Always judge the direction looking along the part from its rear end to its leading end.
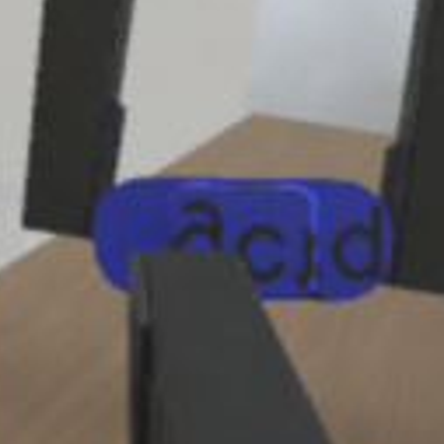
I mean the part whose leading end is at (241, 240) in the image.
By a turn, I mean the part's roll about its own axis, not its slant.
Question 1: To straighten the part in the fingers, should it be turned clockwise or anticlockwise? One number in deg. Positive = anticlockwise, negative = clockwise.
8
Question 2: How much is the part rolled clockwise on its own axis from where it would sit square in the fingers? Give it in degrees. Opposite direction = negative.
8
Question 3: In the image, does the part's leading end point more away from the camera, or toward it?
toward
